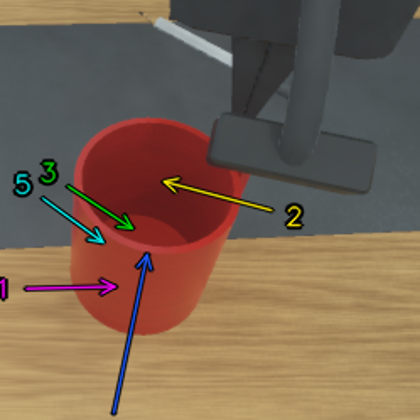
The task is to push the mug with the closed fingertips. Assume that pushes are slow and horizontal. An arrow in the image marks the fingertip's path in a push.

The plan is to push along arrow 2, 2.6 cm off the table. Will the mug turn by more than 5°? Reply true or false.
true
